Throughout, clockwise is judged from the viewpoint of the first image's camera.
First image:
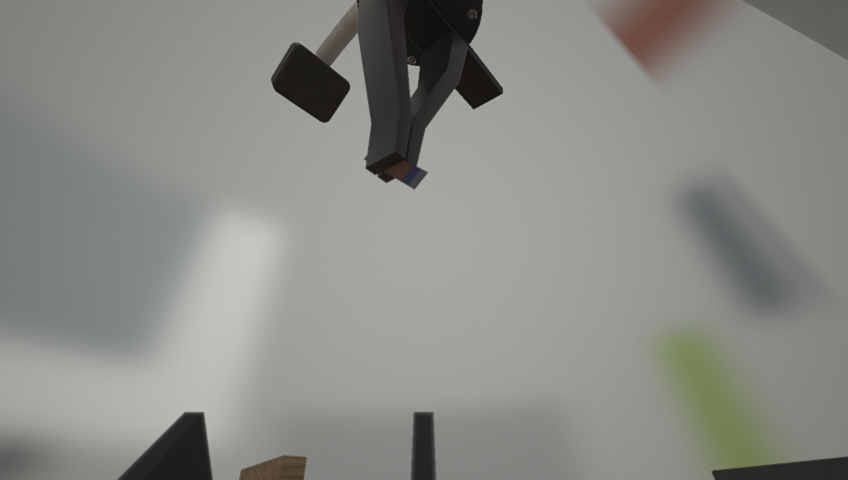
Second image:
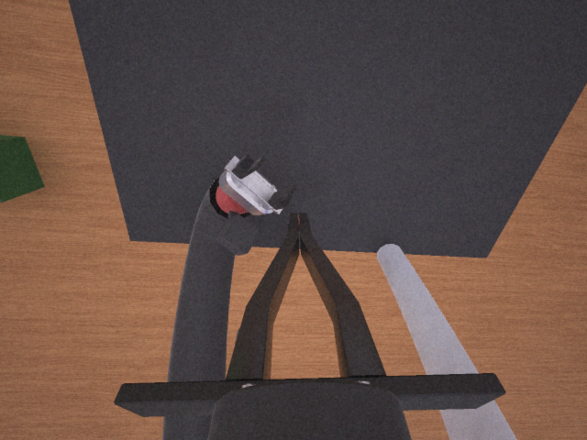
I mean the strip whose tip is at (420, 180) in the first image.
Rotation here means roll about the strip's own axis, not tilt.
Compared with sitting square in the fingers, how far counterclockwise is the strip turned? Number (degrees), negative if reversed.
-4.9
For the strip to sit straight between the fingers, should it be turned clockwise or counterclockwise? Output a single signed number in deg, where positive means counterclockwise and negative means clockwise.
4.9
